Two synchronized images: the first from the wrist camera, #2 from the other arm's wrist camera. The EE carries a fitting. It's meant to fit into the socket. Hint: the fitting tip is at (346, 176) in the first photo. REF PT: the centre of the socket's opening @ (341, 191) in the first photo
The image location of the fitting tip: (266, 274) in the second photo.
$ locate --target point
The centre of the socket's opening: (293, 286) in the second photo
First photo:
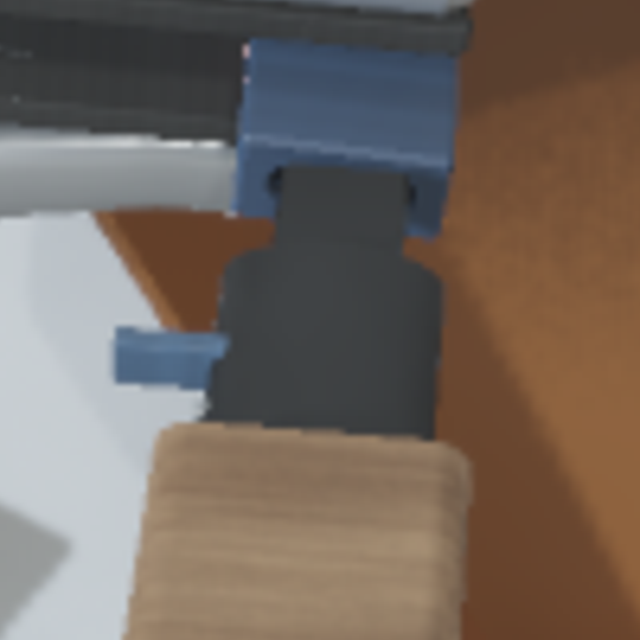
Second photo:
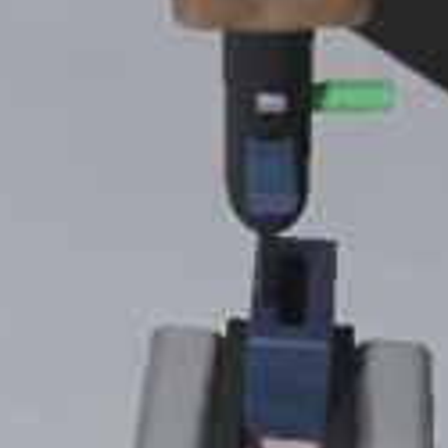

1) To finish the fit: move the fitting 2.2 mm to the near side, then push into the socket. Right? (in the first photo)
No. That move goes the wrong way. Turn the fitting 5° clockwise, as seen from its rear end. Shift the fitting 2.2 mm to the far side. Then push it straight in.

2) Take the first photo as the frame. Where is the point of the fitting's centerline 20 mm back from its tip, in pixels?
(319, 408)

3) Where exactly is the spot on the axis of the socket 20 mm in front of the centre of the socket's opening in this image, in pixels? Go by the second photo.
(308, 71)

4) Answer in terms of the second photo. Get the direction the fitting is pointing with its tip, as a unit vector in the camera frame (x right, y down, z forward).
[0.02, 0.72, 0.69]

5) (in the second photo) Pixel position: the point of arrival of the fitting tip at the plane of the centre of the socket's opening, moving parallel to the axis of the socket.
(265, 284)

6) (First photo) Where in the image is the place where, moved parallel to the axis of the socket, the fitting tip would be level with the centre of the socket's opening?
(346, 164)

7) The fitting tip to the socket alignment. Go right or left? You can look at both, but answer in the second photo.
right
